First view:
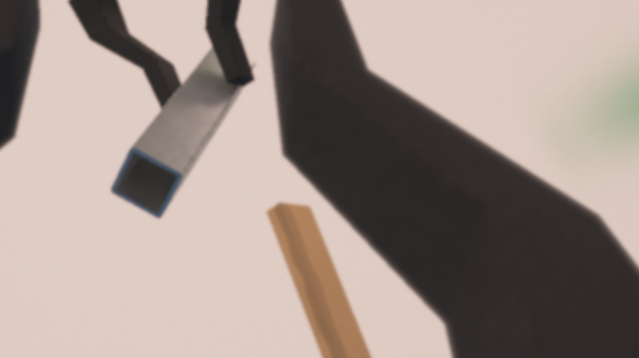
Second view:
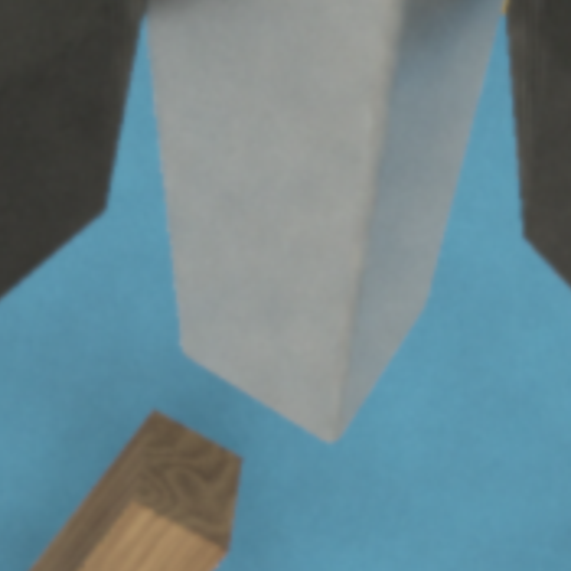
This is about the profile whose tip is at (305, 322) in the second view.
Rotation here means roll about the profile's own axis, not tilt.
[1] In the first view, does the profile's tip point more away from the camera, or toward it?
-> toward
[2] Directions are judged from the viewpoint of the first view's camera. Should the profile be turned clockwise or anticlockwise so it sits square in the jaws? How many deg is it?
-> clockwise, 29°
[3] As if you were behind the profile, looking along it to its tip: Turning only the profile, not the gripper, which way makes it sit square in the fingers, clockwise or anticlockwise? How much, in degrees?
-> anticlockwise, 29°
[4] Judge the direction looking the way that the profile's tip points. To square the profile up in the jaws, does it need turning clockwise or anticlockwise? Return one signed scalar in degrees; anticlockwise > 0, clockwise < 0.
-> 29
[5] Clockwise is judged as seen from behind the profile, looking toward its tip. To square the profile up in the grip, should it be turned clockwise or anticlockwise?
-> anticlockwise
